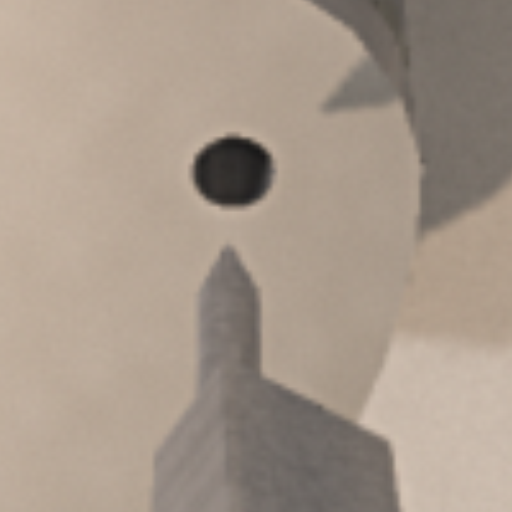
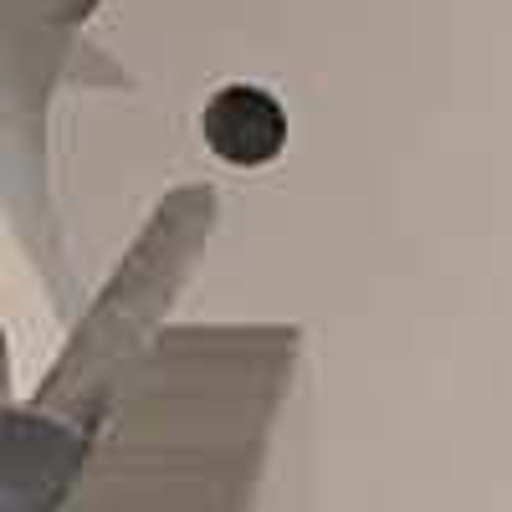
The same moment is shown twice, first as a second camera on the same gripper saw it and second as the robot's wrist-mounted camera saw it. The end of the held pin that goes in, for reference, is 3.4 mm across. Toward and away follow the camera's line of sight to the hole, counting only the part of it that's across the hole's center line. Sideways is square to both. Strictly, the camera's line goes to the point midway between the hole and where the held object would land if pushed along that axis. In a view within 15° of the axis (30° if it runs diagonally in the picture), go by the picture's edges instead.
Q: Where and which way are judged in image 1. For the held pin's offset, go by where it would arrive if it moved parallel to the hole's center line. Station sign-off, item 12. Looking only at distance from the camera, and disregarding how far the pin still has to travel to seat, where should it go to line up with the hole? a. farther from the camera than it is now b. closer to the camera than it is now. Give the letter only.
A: a
